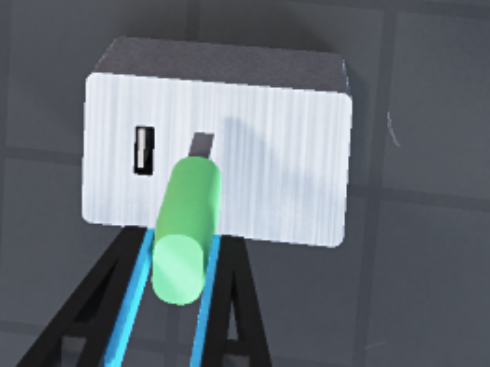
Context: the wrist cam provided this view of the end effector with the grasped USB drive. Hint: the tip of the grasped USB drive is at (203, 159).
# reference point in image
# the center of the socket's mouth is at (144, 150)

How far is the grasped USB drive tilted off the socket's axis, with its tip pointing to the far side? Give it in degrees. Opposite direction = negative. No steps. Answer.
0
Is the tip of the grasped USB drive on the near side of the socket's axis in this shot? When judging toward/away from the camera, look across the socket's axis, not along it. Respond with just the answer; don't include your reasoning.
yes
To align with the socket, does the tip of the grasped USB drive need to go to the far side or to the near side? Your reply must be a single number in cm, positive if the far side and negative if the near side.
1.31
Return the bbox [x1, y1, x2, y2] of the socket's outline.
[133, 125, 155, 176]
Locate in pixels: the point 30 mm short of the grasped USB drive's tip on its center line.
(182, 248)
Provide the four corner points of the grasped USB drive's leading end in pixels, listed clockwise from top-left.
(194, 131), (215, 133), (212, 187), (191, 185)
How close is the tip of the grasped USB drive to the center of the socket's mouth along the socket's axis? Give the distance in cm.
1.88 cm
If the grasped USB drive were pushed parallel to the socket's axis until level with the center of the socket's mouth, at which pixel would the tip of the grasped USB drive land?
(212, 119)
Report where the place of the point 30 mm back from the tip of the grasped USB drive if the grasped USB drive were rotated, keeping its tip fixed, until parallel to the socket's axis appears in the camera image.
(182, 248)
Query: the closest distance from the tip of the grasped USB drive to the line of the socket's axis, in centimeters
1.86 cm
